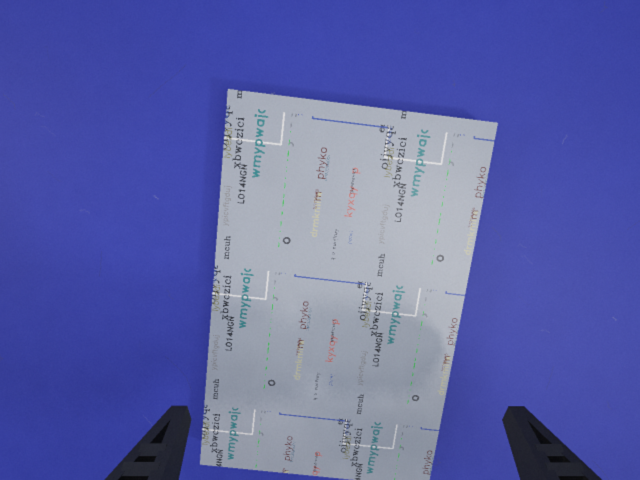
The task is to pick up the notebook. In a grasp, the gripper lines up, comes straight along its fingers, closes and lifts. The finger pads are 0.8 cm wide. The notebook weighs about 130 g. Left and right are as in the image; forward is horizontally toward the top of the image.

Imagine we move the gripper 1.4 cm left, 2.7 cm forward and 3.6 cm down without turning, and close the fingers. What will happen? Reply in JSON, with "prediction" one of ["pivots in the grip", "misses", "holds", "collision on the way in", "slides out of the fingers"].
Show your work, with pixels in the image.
Open fingertips: (176, 295) and (433, 296)
Their height above the table: 0.4 cm
Way in: a finger hits the notebook at (447, 323).
Answer: {"prediction": "collision on the way in"}

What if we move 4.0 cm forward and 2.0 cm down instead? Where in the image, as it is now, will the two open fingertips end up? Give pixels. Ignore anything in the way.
(200, 270) and (489, 271)
